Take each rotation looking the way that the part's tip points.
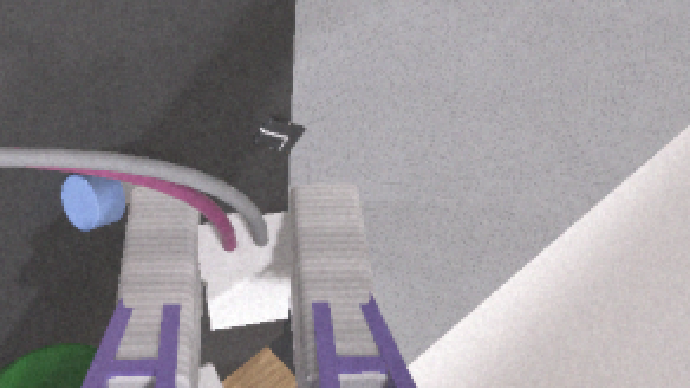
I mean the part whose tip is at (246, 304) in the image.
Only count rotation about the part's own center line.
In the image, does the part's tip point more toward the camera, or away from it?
away
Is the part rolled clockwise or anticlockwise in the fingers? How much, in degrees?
anticlockwise, 8.8°
